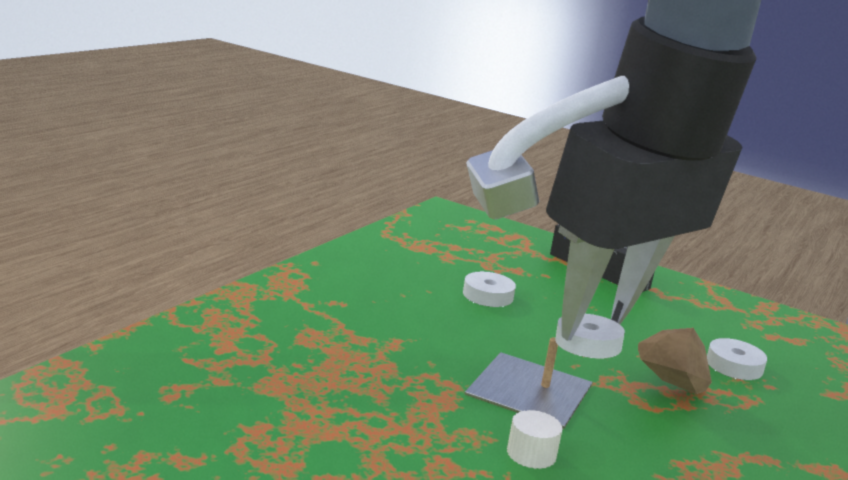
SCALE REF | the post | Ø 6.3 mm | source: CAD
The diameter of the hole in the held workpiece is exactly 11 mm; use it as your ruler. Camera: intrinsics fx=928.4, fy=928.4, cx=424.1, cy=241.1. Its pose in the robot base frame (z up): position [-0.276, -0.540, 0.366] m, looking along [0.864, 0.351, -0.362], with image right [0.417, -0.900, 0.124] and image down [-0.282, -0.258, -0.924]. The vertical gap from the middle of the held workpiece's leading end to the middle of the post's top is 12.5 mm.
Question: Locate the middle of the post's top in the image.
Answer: [554, 339]
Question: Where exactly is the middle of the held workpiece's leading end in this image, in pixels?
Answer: [588, 344]
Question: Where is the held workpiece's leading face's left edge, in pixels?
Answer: [555, 338]
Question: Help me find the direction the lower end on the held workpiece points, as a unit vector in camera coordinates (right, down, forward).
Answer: [-0.09, 0.95, 0.31]
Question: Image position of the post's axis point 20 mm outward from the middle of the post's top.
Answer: [559, 313]
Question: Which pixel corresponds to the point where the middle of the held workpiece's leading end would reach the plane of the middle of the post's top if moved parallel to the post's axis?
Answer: [584, 360]
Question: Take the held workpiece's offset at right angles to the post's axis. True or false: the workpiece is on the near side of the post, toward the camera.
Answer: True
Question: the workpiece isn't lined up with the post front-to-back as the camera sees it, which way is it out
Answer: forward, toward the camera
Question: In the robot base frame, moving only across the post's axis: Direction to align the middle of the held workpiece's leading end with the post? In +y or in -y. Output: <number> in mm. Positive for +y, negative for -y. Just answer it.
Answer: 26.6
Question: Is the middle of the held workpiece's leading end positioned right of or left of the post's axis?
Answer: Right
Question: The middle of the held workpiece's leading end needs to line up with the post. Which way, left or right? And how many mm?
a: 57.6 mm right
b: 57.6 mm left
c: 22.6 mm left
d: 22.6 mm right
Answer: c
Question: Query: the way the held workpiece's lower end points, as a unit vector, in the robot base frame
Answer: [-0.04, -0.06, -1.00]
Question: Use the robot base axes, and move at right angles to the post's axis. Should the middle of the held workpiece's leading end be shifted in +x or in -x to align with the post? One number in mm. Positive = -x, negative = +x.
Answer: -17.5
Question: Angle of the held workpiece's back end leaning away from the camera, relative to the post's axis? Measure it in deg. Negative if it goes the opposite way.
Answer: 3
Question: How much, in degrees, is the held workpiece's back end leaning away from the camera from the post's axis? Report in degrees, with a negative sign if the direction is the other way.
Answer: 3
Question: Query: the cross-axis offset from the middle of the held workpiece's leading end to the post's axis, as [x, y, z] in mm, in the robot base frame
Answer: [17.5, 26.6, 0.0]
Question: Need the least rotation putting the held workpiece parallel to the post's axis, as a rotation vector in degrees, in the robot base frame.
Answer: [3, -2, 0]
